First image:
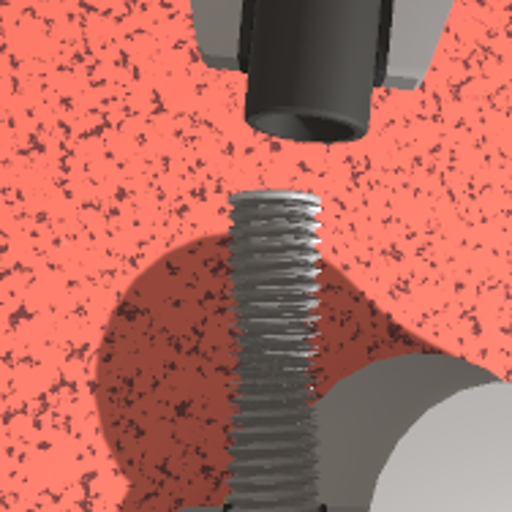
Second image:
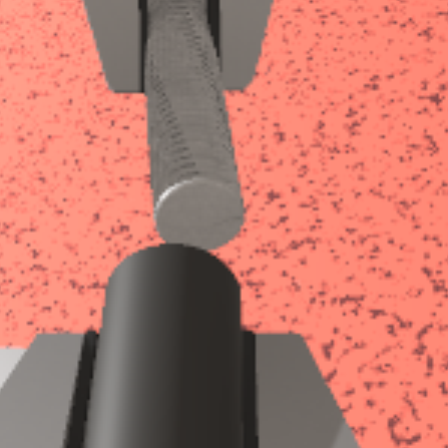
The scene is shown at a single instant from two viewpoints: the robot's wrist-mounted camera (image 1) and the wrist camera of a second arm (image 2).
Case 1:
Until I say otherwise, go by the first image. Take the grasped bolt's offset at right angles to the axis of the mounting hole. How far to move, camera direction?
2.9 mm away from the camera.

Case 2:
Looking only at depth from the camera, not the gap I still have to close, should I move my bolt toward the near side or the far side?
Toward the far side.

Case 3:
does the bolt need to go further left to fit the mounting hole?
no

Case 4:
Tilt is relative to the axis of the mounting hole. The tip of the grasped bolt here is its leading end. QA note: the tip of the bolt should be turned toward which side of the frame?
Right

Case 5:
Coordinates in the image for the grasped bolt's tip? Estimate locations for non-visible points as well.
(274, 197)

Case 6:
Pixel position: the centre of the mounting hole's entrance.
(305, 128)

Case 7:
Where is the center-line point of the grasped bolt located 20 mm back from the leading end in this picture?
(273, 391)

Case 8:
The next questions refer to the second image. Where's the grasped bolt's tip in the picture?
(199, 218)

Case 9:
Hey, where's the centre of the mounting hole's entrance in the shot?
(173, 293)

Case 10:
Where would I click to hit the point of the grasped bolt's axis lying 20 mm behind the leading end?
(187, 116)

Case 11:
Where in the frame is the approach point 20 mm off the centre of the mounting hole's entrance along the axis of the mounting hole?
(181, 175)

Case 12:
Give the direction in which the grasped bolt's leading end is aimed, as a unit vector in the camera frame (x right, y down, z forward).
[0.10, 0.50, -0.86]

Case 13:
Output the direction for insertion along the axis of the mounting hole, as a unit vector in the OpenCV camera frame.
[0.00, 0.50, -0.86]

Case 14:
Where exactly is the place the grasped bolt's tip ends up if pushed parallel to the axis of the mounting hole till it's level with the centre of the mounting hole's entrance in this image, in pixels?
(197, 271)

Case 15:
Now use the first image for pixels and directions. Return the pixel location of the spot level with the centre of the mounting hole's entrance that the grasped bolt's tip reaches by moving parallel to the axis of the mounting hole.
(282, 119)

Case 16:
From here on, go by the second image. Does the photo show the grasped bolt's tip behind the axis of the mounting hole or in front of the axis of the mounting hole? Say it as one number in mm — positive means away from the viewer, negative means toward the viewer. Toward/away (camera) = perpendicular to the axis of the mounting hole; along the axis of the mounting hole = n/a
-3.1
